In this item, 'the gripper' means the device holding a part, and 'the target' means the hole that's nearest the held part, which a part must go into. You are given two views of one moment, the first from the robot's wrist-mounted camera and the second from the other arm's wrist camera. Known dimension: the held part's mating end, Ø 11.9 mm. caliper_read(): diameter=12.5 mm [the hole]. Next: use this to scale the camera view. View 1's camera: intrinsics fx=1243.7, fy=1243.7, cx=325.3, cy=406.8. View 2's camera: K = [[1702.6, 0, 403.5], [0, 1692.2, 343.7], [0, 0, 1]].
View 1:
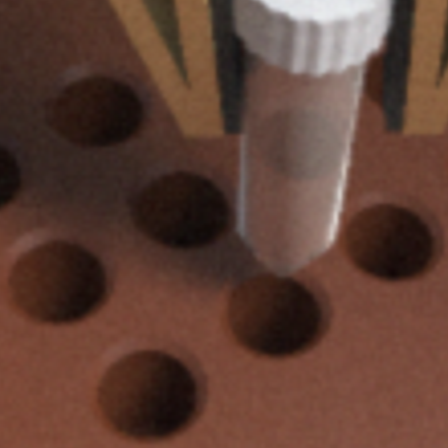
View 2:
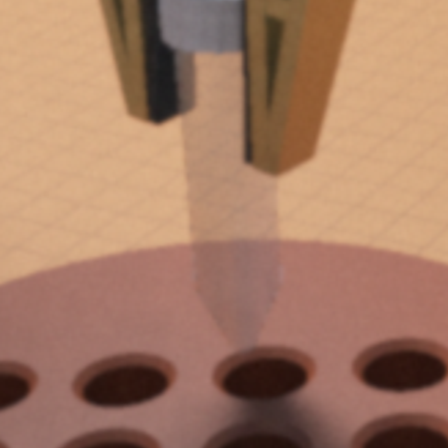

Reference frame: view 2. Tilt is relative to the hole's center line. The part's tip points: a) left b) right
a
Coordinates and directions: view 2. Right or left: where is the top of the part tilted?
right
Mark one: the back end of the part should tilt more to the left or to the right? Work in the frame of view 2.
left
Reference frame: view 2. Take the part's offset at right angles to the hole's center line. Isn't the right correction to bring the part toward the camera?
No
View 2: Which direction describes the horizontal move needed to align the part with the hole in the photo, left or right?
Right
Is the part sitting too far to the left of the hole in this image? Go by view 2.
Yes
